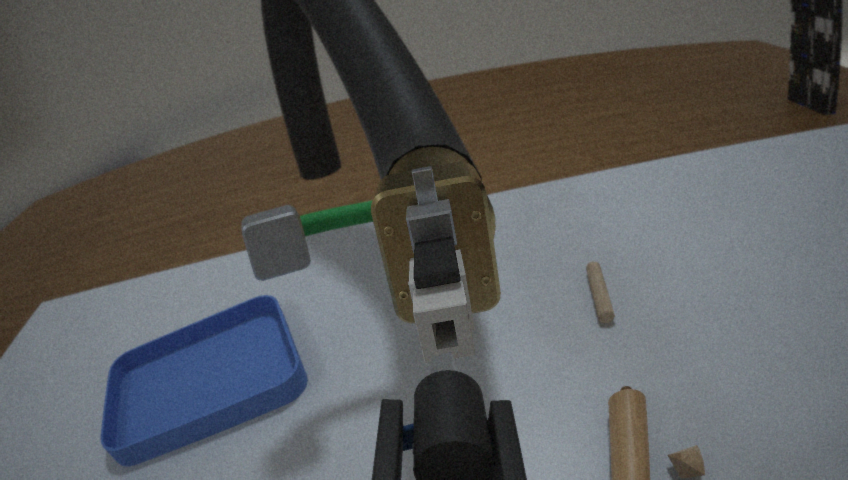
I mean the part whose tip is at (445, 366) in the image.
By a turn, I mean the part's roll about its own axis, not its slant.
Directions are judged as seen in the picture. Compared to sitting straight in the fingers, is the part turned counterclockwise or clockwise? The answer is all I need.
Counterclockwise
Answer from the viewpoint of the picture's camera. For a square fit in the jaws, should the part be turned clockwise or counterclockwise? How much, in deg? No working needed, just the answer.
21° clockwise
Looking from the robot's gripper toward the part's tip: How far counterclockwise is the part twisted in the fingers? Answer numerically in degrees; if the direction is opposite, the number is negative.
+21
